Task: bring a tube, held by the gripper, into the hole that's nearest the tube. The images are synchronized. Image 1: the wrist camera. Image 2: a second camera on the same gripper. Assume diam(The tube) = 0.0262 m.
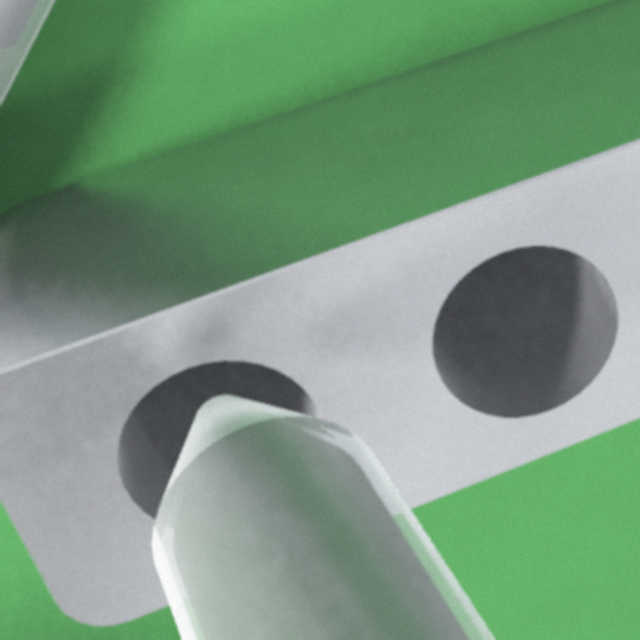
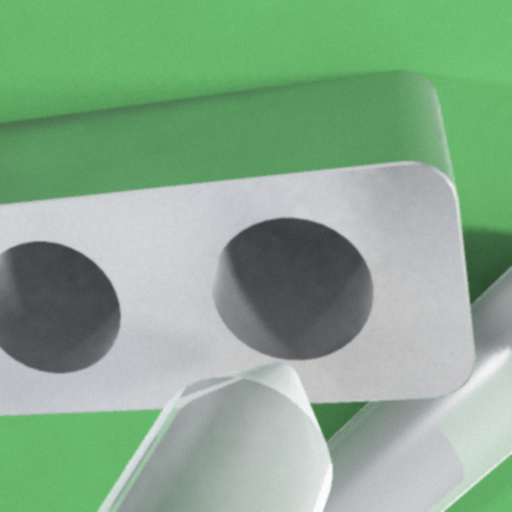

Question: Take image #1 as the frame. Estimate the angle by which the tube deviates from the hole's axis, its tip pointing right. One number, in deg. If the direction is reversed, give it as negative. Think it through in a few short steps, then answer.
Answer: Tip at (222, 418)
30 mm back along its center line: (289, 553)
If it were straight, that would be at (244, 563)
The difference has a component of 46.7 px right
At about 9.7 px/mm, that's 46.7 / 9.7 = 4.8 mm
Its rear end leans asin(4.8 / 30) = 9° that way, so its tip points left
Answer: -9
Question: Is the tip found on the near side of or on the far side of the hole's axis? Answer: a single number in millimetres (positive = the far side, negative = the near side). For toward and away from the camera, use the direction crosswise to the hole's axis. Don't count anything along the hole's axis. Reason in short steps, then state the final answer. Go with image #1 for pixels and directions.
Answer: Image #1: tip at (222, 418), hole at (223, 449)
Image #2: tip at (279, 379), hole at (291, 290)
Let g be the gap along the axis, d the offset away from image #1's camera, and s the offset to the right in image #1
s ≈ 0.4 mm
In image #1 it looks -3.8 mm out along the axis: 0.53 g + 0.85 d = -3.8
In image #2 it looks 14.8 mm out along the axis: 0.45 g - 0.89 d + 0.05 s = 14.8
Solving: g = 10.7 mm, d = -11.2 mm
Answer: -11.2
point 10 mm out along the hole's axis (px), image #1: (229, 491)
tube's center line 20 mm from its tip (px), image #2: (247, 443)
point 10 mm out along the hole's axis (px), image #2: (287, 318)
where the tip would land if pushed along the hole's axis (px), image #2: (283, 347)
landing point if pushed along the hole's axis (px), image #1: (215, 376)
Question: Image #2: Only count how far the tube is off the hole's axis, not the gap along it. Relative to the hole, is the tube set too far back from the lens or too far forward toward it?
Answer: Too far back from the lens, 11.2 mm.
